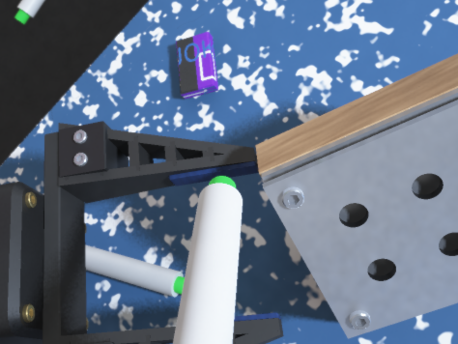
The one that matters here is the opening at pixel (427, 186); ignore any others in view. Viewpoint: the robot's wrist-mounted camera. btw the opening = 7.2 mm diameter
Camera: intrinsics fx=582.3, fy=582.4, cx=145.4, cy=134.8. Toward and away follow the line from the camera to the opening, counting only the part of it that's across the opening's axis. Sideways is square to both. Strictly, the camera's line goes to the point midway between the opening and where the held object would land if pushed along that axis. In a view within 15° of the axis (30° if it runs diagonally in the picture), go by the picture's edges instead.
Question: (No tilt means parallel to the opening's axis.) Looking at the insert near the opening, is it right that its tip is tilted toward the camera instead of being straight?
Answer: Yes
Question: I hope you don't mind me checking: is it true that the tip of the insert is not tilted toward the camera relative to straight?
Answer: No
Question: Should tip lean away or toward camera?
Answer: away
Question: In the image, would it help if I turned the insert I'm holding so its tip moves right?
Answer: No
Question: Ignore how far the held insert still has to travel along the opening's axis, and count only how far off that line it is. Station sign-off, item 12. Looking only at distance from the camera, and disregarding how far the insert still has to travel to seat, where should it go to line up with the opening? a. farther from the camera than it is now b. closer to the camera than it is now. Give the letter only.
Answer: a
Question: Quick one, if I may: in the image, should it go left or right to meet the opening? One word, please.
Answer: right
